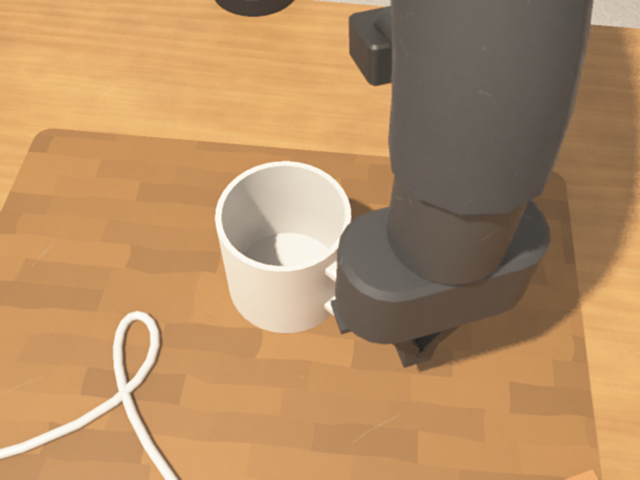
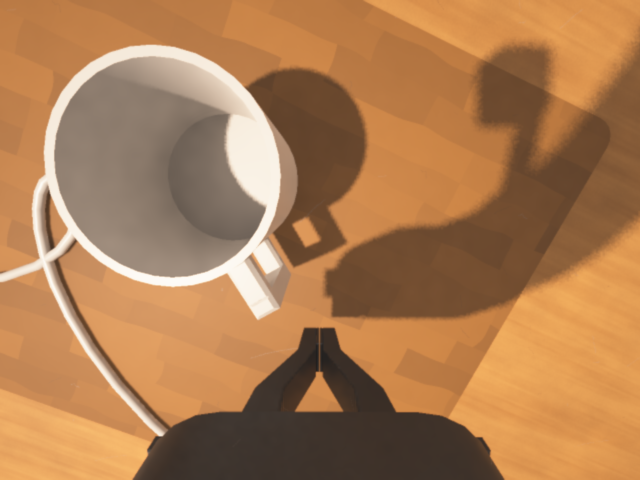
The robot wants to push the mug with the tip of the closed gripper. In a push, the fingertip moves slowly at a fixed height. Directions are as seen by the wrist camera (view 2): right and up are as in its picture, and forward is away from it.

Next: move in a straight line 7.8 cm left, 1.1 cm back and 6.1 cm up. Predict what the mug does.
It slides, and turns clockwise by about 30° (seen from above).

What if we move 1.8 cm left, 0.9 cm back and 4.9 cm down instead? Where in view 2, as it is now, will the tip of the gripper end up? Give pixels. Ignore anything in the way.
(288, 430)

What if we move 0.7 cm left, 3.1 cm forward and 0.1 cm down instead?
(309, 326)

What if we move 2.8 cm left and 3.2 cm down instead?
(273, 394)

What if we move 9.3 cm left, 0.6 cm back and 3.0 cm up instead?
(160, 292)
